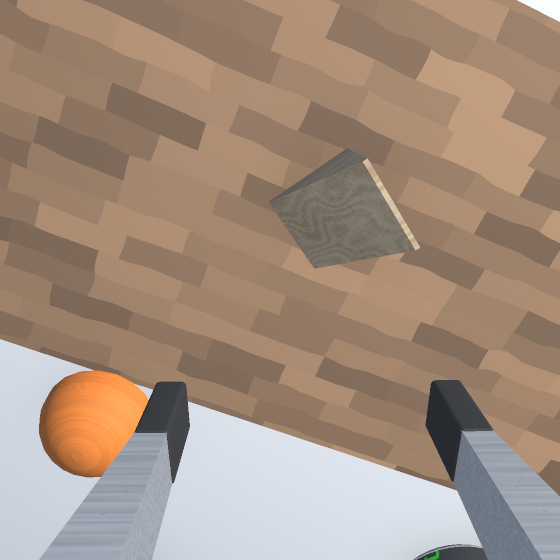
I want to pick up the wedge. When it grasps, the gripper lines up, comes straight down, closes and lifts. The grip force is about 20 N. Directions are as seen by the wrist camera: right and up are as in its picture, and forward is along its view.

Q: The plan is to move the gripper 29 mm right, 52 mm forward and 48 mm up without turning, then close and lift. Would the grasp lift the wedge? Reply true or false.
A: false

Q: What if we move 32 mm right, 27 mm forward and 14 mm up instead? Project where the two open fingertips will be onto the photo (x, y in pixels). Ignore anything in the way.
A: [287, 349] and [488, 348]

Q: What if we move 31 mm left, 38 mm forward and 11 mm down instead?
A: [130, 405] and [319, 404]

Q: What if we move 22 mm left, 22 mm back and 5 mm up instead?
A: [93, 411] and [375, 409]

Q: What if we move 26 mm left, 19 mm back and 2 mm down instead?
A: [83, 429] and [358, 428]

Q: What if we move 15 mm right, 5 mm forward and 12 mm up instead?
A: [237, 366] and [468, 364]

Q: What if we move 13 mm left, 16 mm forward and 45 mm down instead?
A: [161, 519] and [376, 517]

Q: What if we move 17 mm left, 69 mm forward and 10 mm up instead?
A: [181, 343] and [343, 342]

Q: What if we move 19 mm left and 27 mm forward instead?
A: [152, 386] and [354, 385]
